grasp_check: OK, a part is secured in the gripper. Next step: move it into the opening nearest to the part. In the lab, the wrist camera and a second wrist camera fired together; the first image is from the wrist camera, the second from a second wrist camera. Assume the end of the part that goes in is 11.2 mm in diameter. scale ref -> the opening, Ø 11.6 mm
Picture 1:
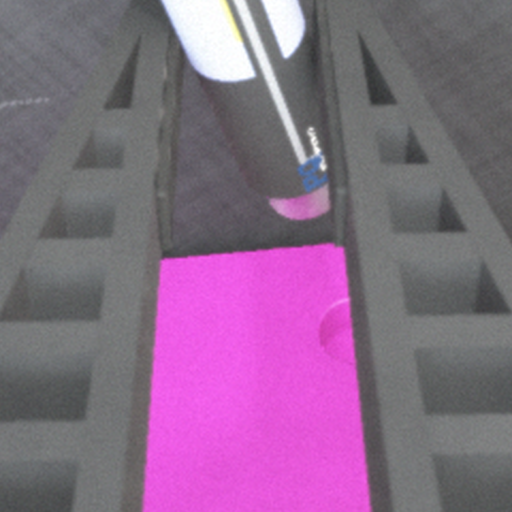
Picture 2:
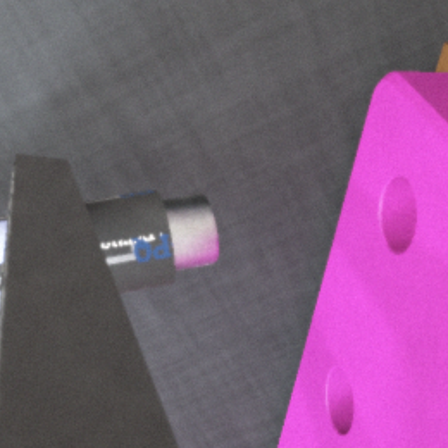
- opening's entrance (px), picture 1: [356, 329]
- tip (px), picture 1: [307, 188]
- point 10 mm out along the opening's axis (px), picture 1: [352, 286]
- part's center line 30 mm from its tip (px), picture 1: [245, 36]
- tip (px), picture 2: [208, 228]
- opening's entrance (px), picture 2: [396, 214]
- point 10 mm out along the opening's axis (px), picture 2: [332, 214]
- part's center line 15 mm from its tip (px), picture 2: [114, 245]
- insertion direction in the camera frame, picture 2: [1.00, 0.00, 0.06]
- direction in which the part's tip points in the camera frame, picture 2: [0.98, -0.18, 0.02]
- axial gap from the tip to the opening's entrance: 27.4 mm
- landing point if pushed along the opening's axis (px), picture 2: [379, 228]
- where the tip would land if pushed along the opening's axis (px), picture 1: [323, 312]
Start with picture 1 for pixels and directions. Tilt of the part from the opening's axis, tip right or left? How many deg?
right, 10°
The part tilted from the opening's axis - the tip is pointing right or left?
right
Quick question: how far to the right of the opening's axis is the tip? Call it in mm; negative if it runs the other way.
-4.9
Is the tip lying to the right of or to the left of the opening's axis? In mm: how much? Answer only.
left, 4.9 mm
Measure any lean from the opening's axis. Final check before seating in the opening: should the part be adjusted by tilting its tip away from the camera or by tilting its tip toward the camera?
It should be adjusted by tilting its tip 4° toward the camera.
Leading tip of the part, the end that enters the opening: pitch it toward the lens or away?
Toward the lens
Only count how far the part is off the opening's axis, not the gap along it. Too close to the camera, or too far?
Too far.
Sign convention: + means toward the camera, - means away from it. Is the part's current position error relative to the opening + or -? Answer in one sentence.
The error is -.
